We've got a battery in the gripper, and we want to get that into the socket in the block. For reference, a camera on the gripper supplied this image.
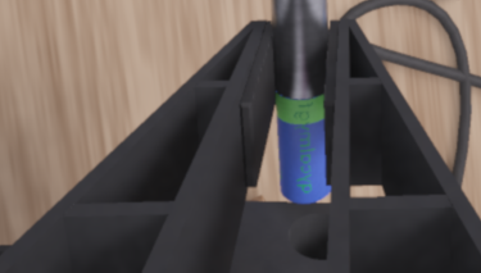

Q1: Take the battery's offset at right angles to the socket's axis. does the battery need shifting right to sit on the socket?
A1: yes
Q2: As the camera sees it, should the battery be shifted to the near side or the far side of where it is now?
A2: the near side
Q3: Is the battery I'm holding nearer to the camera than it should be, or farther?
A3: It's farther than it should be.
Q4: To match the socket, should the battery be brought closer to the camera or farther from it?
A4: Closer
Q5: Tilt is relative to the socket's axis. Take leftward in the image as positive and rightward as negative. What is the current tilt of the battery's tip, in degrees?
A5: -7°
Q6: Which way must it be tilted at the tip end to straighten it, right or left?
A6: left
